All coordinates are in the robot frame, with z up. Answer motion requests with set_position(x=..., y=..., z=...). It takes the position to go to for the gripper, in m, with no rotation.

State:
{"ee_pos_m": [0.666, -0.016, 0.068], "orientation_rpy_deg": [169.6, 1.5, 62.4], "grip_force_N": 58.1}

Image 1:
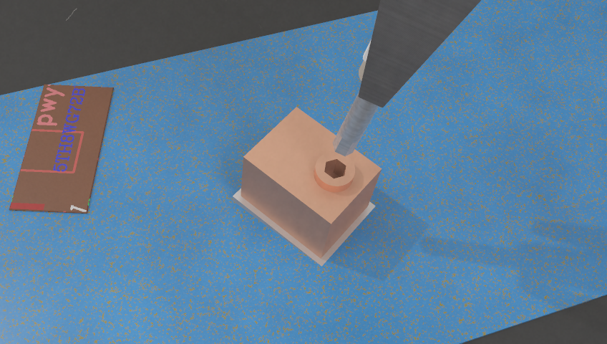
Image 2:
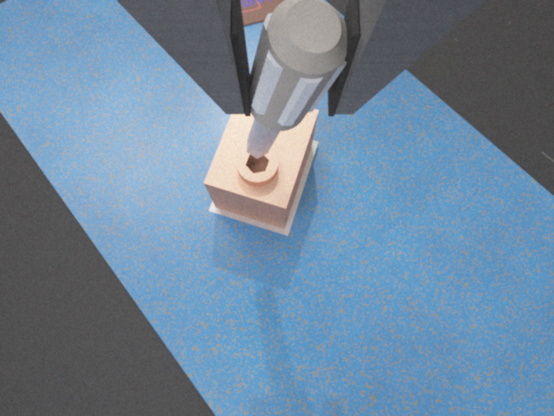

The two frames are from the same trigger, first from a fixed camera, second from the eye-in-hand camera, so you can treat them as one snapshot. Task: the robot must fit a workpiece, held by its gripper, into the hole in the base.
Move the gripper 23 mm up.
set_position(x=0.666, y=-0.016, z=0.091)

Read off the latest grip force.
58.1 N
